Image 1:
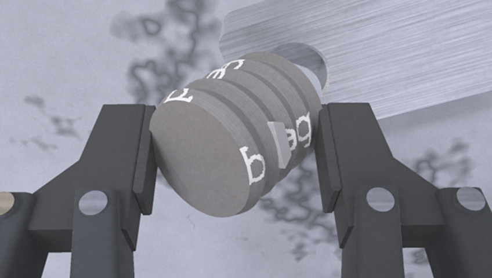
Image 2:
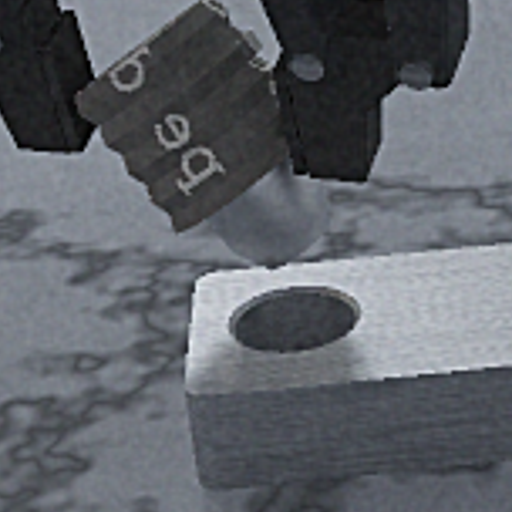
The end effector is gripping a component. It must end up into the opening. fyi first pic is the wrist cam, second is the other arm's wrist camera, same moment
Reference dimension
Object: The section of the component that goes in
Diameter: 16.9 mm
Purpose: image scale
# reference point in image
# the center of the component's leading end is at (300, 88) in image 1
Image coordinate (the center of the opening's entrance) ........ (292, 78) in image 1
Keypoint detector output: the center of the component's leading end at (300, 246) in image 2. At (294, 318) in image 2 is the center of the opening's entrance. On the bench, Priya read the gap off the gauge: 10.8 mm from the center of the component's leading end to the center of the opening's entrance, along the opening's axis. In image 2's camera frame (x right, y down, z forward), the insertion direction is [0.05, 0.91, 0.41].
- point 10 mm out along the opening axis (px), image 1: (295, 96)
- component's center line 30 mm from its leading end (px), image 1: (222, 142)
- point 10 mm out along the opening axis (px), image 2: (287, 259)
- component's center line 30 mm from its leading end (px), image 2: (175, 88)
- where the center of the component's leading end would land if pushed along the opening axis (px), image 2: (307, 309)
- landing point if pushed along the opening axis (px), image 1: (297, 68)
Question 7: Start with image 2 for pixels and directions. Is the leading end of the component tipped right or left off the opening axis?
right
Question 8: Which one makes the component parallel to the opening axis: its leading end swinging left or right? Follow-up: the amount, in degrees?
left, 31°
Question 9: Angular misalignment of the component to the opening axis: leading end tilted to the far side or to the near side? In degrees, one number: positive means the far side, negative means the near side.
-16
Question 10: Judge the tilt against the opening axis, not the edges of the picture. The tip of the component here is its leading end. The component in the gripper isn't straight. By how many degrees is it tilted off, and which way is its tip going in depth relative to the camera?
16°, tip toward the camera
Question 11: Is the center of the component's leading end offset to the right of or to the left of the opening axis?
right
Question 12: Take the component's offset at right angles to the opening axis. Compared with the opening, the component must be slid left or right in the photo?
Left
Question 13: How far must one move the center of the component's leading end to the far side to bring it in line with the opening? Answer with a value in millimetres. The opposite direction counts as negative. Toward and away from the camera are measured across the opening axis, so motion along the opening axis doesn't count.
-2.2
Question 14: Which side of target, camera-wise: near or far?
Far.
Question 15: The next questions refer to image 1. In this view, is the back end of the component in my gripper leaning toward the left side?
Yes
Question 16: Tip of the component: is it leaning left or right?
Right.
